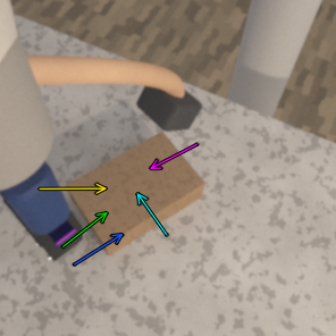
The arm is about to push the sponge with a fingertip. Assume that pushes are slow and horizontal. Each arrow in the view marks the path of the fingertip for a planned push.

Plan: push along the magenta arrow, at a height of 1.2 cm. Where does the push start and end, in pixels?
From [197, 144] to [151, 168]

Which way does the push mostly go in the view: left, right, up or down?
left

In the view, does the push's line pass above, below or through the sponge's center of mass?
Above it

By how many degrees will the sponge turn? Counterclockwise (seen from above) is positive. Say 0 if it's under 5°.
11
